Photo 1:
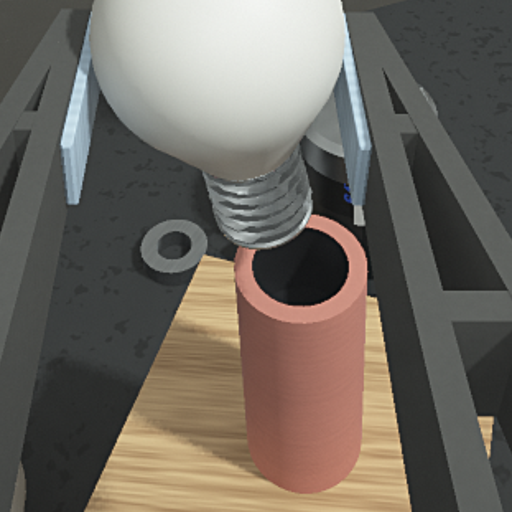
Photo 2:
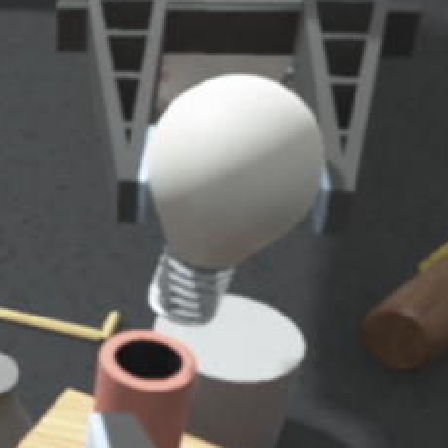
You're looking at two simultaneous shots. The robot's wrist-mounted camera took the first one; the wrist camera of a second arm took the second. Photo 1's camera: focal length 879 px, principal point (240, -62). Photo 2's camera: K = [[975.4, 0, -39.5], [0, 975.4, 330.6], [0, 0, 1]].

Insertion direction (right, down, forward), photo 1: [0.05, 0.86, 0.50]
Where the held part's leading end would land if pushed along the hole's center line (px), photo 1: (268, 273)
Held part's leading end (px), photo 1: (265, 211)
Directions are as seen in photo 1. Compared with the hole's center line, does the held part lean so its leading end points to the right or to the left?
Right
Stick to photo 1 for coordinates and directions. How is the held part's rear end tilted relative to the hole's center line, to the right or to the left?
Left
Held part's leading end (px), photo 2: (181, 307)
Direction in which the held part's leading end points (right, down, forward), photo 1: [0.20, 0.84, 0.51]
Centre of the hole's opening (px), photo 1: (300, 264)
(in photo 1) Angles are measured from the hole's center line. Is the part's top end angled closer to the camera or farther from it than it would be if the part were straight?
It's angled closer to the camera.
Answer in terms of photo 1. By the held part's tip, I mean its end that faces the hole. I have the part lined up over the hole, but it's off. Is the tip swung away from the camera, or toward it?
Away from the camera.
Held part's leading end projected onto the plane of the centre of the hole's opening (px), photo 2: (172, 358)
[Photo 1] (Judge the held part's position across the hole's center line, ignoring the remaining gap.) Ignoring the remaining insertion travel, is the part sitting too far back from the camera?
No.
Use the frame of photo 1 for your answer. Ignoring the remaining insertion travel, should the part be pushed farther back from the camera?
Yes.
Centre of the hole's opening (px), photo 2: (148, 359)
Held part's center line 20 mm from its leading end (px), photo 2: (212, 221)
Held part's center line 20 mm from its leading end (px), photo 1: (237, 106)
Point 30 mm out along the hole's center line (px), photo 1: (296, 109)
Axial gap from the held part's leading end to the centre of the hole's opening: 12.9 mm
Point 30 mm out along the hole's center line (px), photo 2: (168, 233)
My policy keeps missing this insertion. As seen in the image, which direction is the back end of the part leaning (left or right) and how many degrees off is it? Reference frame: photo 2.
Right, 8 degrees
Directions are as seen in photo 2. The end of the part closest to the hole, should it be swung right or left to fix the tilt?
It should be swung right.
